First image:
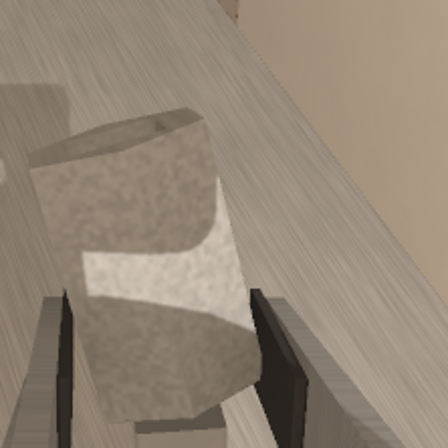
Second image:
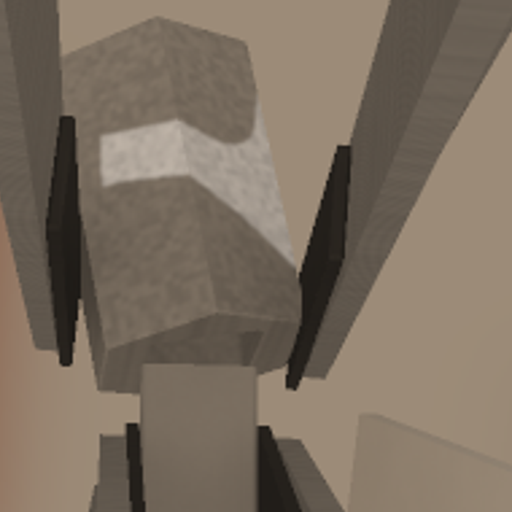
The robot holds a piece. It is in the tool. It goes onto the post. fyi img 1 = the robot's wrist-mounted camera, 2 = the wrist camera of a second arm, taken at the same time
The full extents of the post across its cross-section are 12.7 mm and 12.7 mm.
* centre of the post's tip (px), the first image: (177, 412)
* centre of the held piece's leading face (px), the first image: (178, 383)
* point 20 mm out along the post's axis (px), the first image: (170, 278)
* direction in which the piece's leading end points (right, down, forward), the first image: [0.26, 0.90, 0.34]
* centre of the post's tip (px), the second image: (196, 384)
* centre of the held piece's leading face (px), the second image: (200, 358)
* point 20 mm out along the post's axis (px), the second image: (198, 223)
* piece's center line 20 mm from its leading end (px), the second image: (169, 203)
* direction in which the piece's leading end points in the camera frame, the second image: [0.18, 0.95, -0.25]
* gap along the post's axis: 3.8 mm
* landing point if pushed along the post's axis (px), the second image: (199, 389)
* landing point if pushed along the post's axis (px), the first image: (179, 407)

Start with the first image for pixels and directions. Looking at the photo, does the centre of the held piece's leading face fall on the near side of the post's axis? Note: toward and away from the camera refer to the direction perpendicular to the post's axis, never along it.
no

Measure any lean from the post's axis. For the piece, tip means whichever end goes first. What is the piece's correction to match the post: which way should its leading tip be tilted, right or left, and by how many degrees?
Left, 11 degrees

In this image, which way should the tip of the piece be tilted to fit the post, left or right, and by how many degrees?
Left, 11 degrees

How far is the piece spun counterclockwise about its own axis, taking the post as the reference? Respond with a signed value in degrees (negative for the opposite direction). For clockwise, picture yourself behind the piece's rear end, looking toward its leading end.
5

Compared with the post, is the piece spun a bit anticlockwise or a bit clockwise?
anticlockwise

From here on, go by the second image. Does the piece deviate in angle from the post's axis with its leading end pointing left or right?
right
